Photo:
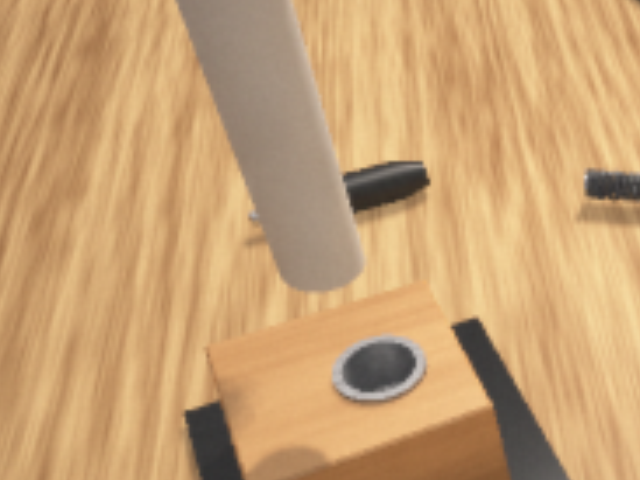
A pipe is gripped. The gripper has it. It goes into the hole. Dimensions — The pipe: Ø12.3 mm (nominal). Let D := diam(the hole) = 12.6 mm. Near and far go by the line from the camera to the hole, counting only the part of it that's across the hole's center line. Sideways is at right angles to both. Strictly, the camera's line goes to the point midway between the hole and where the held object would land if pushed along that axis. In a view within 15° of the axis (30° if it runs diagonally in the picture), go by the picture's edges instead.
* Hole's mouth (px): (379, 366)
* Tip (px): (322, 264)
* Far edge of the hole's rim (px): (370, 343)
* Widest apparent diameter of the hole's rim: 76 px
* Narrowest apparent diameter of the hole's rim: 49 px
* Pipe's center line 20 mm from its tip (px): (285, 152)
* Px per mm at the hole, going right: 6.0
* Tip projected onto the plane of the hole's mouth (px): (368, 385)
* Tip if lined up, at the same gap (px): (335, 245)
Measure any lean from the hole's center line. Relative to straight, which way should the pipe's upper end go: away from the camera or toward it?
Its upper end should go away from the camera.
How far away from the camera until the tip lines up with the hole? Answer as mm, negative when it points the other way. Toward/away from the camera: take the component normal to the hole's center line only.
4
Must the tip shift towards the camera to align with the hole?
No
